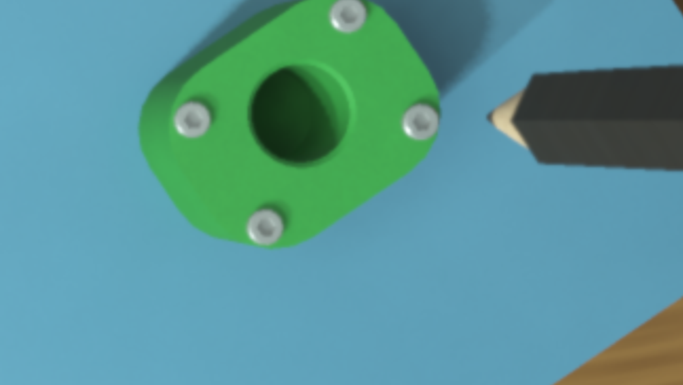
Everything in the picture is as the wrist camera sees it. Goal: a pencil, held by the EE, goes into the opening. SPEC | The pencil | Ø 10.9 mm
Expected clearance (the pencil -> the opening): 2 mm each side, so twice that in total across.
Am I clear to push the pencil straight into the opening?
Yes. It's lined up and straight, so slide it straight in.
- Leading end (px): (491, 117)
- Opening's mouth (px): (301, 113)
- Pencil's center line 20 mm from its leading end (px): (563, 117)
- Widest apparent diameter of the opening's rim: 99 px
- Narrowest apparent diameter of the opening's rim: 98 px
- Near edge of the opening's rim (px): (252, 114)
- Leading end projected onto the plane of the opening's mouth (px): (301, 120)
